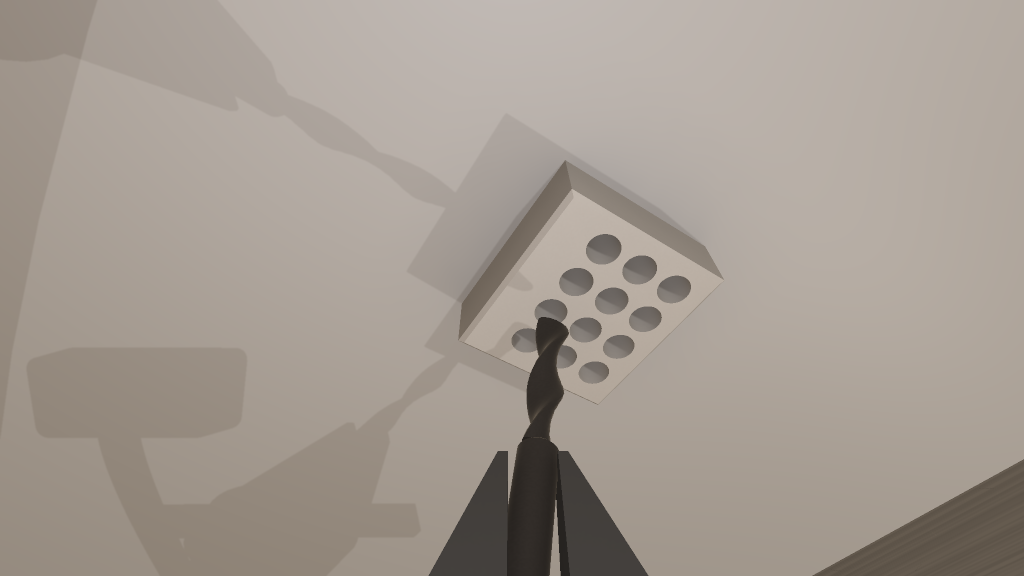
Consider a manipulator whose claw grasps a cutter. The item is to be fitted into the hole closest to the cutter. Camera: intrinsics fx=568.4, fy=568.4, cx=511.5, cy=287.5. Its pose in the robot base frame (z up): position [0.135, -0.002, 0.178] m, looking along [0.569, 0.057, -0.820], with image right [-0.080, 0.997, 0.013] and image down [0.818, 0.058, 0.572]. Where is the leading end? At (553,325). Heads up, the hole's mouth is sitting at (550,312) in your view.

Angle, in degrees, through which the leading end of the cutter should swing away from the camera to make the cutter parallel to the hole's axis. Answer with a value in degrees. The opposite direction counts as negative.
-2
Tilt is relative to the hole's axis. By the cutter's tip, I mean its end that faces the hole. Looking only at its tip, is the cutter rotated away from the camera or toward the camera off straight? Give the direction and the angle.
Away from the camera, 2°
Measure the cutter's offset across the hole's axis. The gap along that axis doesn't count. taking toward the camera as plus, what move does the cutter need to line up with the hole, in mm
-3.8 mm
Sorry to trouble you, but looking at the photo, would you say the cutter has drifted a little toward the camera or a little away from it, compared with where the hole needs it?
toward
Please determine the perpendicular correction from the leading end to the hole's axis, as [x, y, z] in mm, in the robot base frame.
[3.8, 0.5, 0.0]
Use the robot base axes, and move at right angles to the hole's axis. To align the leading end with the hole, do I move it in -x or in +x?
+x
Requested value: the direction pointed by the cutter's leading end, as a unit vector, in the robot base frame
[0.00, 0.15, -0.99]
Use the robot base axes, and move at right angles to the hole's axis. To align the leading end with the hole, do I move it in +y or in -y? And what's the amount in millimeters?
+y, 0.5 mm
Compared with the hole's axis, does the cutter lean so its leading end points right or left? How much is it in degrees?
Right, 8 degrees
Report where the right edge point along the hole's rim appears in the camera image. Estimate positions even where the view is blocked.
(567,310)
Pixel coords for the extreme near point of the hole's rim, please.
(549,299)
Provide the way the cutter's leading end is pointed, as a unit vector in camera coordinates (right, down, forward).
[0.13, -0.56, 0.82]
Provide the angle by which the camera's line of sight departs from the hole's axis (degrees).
38 degrees
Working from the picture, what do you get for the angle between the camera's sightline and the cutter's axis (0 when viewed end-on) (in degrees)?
38 degrees
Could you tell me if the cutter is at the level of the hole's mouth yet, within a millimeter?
No
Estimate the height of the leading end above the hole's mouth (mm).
11.7 mm
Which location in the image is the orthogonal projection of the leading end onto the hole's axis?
(553,334)
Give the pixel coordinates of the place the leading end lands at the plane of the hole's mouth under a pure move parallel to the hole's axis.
(550,303)
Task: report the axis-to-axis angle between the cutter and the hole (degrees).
8 degrees
